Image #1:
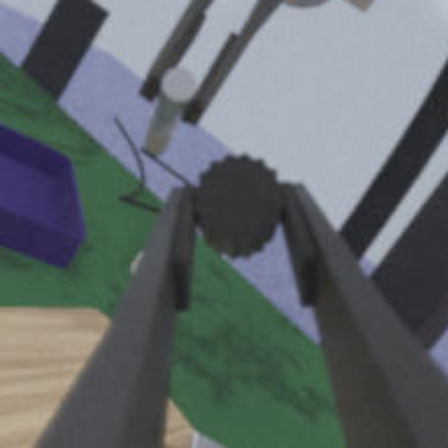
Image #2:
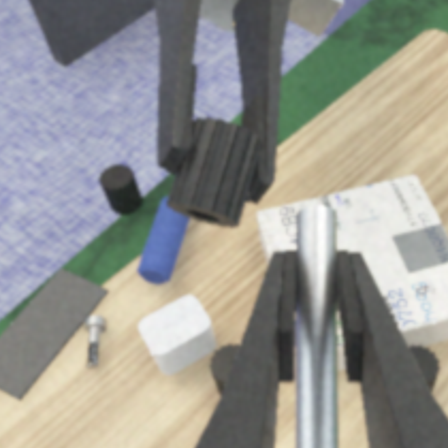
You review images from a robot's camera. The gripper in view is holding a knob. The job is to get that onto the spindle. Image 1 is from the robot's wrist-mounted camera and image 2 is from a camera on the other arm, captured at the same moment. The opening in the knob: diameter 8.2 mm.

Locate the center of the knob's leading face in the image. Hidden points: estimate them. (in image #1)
(237, 220)
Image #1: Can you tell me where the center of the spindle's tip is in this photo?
(179, 84)
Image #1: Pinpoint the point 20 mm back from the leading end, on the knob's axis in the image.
(239, 198)
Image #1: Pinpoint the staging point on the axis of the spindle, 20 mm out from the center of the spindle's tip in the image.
(188, 61)
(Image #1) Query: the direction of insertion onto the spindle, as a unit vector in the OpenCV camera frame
[-0.20, 0.07, 0.98]
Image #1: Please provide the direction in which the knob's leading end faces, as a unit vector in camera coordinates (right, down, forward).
[-0.02, 0.27, 0.96]
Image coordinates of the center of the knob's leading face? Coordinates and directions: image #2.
(202, 215)
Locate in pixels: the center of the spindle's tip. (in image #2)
(316, 212)
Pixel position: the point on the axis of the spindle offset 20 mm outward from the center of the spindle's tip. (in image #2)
(316, 122)
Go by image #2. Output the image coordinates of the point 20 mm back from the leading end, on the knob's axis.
(226, 137)
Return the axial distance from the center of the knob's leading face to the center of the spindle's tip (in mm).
6.6 mm
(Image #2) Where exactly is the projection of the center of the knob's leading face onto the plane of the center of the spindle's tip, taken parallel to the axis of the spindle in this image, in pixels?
(201, 242)
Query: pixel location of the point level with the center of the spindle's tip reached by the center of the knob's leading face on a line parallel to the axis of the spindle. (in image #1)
(232, 221)
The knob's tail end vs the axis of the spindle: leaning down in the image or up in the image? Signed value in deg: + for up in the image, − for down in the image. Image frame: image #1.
12
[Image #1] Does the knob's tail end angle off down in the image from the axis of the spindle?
No
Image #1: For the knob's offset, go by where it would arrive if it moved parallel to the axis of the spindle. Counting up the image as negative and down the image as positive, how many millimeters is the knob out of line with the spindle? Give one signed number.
+31.5 mm
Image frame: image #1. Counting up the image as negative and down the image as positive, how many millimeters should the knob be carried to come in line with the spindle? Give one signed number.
-31.5 mm
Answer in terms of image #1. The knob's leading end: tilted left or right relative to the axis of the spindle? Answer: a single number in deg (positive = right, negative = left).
10
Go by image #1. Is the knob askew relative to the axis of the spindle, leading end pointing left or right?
Right
